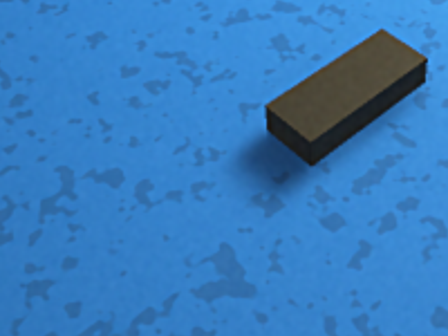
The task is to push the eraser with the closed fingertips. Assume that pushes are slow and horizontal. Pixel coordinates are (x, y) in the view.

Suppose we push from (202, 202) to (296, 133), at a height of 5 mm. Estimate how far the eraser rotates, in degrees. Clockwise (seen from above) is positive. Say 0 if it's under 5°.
0
